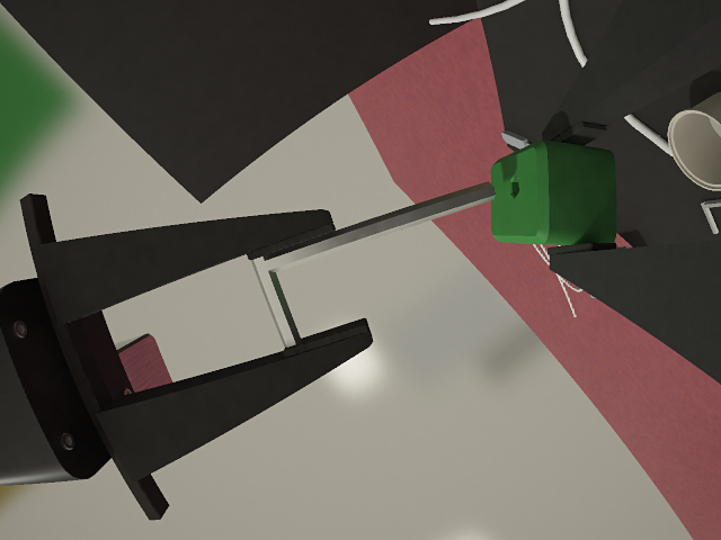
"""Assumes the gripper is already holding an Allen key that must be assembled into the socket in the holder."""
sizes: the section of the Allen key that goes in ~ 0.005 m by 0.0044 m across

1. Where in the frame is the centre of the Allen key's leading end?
(492, 190)
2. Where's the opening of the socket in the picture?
(514, 186)
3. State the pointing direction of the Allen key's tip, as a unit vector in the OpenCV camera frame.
[0.95, -0.32, -0.01]
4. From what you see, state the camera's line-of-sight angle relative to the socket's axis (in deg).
66 deg
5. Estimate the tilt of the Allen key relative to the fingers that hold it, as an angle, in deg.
0 deg
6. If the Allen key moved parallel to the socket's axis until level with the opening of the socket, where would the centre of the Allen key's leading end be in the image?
(514, 191)
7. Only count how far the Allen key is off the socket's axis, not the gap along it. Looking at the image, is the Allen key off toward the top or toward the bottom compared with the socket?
It's off toward the bottom of the image.
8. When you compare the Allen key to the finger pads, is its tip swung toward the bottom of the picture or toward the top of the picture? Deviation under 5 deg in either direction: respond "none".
none
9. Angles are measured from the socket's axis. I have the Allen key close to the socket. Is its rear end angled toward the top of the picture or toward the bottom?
Bottom
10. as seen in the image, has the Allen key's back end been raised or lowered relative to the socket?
it's been lowered.
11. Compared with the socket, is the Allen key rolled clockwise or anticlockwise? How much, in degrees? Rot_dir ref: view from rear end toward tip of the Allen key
Unclear from this view: somewhere between 11 deg clockwise and 16 deg anticlockwise. I'd look again from closer, or from another side.
